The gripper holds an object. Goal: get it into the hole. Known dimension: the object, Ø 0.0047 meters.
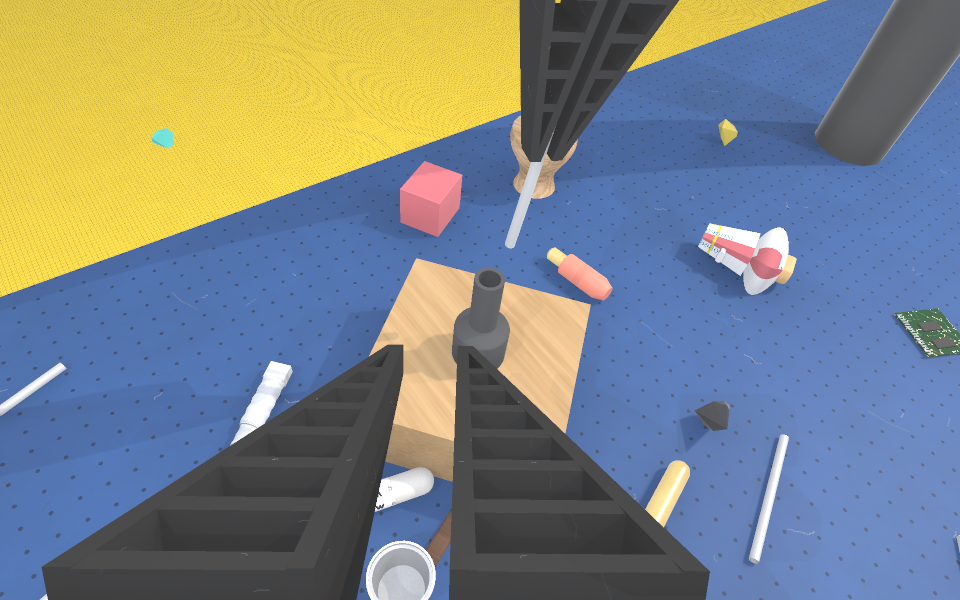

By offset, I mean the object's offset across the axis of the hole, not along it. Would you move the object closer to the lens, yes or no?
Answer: Yes
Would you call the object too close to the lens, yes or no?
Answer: No
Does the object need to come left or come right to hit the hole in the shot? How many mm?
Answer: Left, 6.2 mm
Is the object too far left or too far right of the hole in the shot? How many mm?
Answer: Right, 6.2 mm
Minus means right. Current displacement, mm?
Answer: -6.2 mm
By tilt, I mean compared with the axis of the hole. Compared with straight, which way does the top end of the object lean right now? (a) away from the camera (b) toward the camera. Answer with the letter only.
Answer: a
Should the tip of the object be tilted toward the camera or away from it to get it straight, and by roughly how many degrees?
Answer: Away from the camera, 1.6°
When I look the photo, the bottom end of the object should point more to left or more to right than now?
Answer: right
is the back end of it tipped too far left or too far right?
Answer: right
